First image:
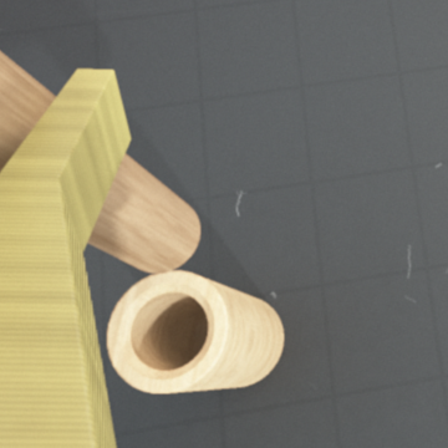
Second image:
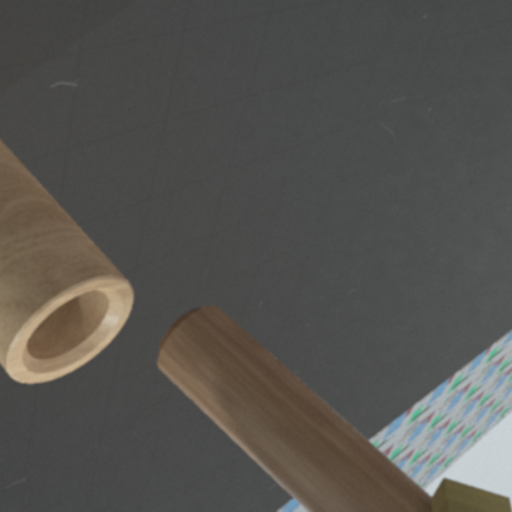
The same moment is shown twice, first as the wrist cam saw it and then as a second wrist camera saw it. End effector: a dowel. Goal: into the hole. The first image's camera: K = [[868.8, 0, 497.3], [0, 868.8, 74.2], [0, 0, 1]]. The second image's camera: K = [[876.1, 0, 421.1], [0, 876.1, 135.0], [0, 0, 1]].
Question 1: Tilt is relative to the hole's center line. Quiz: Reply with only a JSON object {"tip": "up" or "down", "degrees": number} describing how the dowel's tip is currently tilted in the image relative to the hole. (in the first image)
{"tip": "down", "degrees": 3}
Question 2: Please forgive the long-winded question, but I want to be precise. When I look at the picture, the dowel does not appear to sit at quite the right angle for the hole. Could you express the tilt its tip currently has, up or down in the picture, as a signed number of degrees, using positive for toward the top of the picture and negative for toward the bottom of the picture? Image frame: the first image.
-3°
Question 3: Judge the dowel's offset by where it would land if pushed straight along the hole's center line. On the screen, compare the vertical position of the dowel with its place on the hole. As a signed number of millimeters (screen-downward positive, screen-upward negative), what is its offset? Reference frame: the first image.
-15.5 mm
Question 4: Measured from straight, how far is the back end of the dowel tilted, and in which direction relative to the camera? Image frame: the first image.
3°, away from the camera
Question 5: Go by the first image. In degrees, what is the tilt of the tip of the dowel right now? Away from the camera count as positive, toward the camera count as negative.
-3°
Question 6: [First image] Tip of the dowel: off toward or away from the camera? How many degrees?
Toward, 3°
